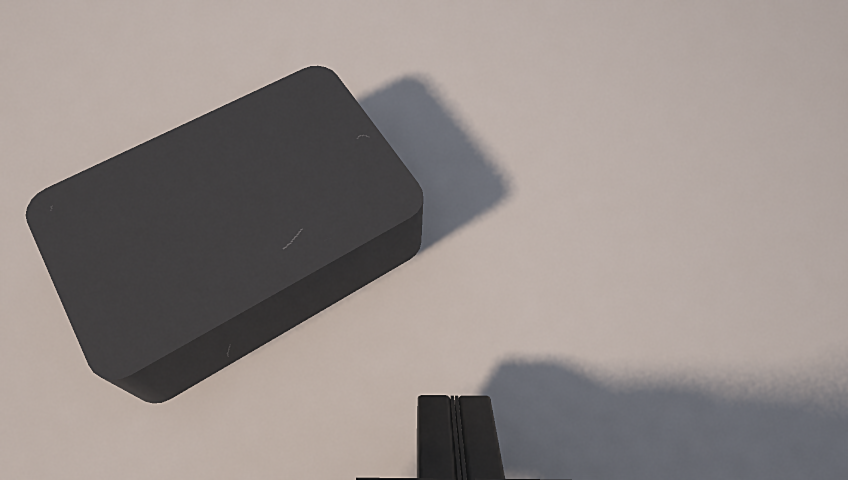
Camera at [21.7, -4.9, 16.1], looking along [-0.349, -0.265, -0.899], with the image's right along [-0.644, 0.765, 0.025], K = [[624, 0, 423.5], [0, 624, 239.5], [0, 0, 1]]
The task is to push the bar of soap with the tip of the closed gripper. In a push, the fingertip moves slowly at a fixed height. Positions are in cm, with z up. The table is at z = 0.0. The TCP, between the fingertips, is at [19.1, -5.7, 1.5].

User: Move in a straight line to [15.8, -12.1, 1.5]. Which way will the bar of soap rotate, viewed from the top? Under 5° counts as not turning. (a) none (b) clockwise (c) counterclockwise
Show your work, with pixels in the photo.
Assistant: The push goes from [453, 420] to [346, 168].
In the photo, it goes mostly up.
The center of mass is at [240, 226]. Projected to the push's height, it's at [237, 221].
The push's line passes right of the center of mass.
Pushing up, right of the center of mass, turns it counterclockwise.
Answer: c

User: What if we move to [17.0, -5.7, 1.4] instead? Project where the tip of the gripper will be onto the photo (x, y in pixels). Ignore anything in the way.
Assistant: [508, 351]
